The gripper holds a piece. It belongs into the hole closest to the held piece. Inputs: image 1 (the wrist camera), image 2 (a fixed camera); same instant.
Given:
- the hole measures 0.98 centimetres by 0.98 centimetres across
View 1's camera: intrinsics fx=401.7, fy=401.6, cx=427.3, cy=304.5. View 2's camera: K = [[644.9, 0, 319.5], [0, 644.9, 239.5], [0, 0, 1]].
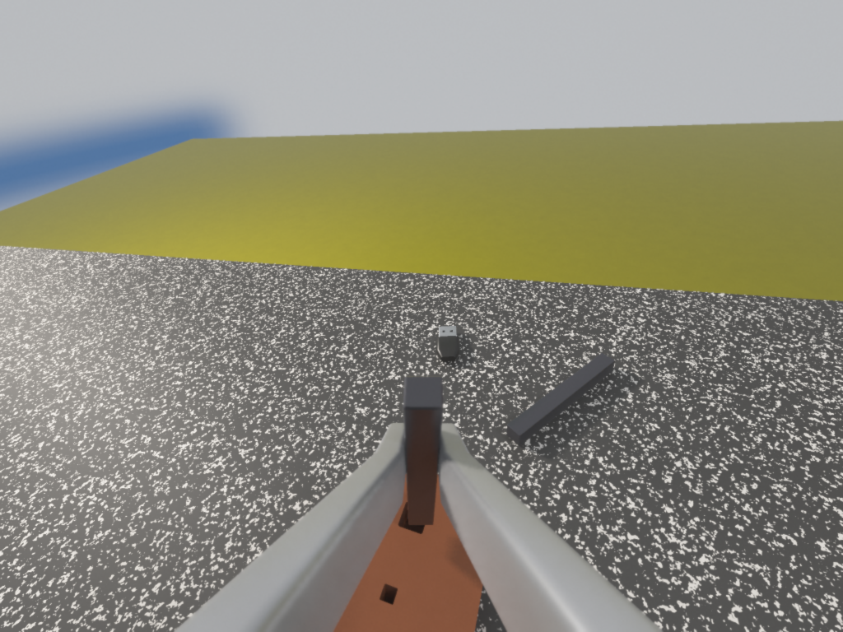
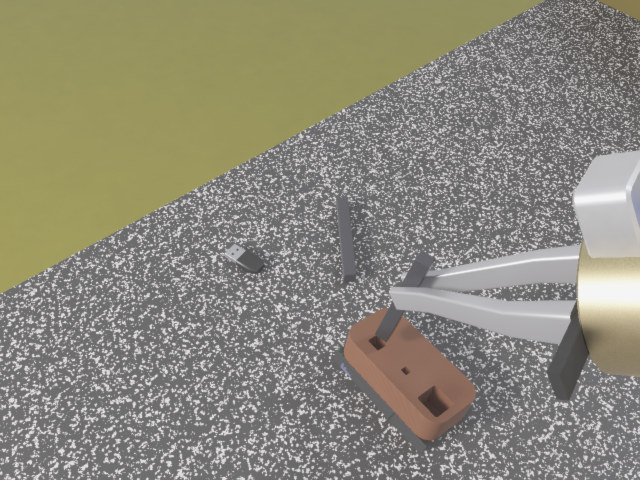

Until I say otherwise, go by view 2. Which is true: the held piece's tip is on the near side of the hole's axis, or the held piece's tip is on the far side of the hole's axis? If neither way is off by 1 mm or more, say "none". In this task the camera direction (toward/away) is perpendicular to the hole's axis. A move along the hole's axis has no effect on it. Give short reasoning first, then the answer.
View 2: tip at [383, 334], hole at [378, 342]
View 1: tip at [421, 512], hole at [413, 517]
Let g be the gap along the axis, d the offset away from view 2's camera, and s the offset to the right in view 2
s ≈ 1.5 mm
In view 2 it looks 5.9 mm out along the axis: 0.63 g + 0.78 d = 5.9
In view 1 it looks 2.5 mm across the axis (right is positive): 0.96 d + 0.28 s = 2.5
Solving: g = 6.7 mm, d = 2.2 mm
Answer: far side

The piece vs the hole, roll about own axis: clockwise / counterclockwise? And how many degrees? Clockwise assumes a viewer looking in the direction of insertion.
counterclockwise, 18°

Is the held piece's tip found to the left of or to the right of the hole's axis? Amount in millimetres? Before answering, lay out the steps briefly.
Tip at [383, 334], hole at [378, 342]
Gap along the axis ≈ 6.8 mm
Pushed straight in, it lands at [381, 340]
Its miss has a component of 2.4 px right
Scale that way ≈ 1.55 px/mm
Offset = 2.4 / 1.55 = 1.5 mm
Answer: right, 1.5 mm

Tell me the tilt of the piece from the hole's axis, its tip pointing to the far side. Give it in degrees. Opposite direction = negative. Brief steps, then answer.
If it were straight, the piece would be seen about 40° from end-on
It's seen about 37° from end-on
Its tail end leans 40 - 37 = 3° to the near side, so its tip points to the far side
Answer: 3
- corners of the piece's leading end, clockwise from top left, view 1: [410, 500], [431, 500], [432, 524], [409, 523]
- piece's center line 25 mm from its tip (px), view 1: [421, 485]
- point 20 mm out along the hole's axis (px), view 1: [415, 491]
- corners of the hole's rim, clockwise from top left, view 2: [367, 340], [378, 333], [388, 344], [377, 350]
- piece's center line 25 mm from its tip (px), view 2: [395, 313]
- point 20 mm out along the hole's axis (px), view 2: [384, 323]
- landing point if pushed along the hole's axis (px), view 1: [420, 520]

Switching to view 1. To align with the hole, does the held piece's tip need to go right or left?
left

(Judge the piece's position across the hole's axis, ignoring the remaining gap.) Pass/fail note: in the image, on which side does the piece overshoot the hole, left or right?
Right
